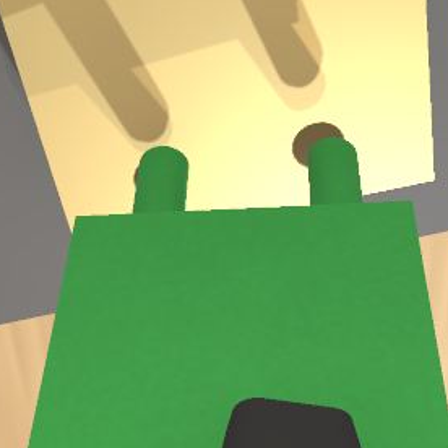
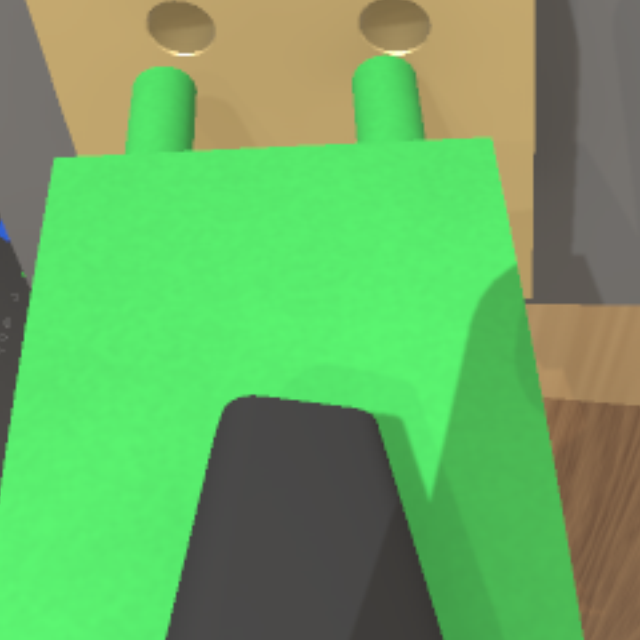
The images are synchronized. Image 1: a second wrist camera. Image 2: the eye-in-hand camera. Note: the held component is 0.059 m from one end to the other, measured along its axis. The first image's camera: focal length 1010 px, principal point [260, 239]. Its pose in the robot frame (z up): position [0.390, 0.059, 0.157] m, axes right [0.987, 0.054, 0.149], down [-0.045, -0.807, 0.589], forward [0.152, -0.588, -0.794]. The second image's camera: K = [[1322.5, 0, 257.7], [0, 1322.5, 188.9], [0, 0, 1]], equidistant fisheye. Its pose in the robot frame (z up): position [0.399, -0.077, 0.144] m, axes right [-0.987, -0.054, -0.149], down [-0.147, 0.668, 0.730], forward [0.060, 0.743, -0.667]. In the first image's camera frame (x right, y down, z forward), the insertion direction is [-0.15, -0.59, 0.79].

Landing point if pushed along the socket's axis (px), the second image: [280, 51]
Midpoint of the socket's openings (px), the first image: [239, 161]
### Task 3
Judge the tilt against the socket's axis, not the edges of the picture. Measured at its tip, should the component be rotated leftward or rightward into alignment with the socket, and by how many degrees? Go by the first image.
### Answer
Leftward, 9°
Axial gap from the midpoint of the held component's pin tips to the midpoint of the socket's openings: 4.0 mm
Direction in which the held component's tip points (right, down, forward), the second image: [0.00, -0.67, 0.74]
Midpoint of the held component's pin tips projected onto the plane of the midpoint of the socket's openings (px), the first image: [243, 140]
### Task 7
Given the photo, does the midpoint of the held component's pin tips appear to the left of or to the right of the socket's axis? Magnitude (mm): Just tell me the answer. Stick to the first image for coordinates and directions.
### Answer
Right, 1.0 mm
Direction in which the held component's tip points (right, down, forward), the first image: [0.00, -0.67, 0.74]
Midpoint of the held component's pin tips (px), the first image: [248, 158]
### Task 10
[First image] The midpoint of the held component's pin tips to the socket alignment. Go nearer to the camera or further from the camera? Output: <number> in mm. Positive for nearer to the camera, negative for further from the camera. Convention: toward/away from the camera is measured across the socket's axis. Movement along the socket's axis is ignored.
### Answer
-2.7
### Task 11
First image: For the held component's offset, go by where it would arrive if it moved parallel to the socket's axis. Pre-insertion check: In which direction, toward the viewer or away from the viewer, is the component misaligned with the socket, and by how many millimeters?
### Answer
Toward the viewer, 2.7 mm
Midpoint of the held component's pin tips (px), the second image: [274, 82]
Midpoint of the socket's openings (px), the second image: [285, 27]
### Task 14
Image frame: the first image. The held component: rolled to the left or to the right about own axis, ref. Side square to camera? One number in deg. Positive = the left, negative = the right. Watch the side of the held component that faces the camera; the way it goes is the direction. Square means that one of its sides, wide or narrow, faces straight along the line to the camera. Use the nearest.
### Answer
5
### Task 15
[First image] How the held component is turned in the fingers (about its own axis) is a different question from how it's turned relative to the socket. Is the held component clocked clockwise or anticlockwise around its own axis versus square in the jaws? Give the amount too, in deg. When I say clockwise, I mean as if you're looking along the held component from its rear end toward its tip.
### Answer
Anticlockwise, 16 degrees
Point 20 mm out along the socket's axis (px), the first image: [266, 267]
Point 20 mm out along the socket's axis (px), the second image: [250, 198]
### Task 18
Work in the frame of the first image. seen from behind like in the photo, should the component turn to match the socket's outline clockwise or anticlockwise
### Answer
anticlockwise
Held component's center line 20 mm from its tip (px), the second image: [276, 247]
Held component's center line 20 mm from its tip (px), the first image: [246, 284]
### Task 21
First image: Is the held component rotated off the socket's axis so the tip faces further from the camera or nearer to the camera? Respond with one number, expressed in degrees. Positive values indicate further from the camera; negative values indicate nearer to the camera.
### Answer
-4
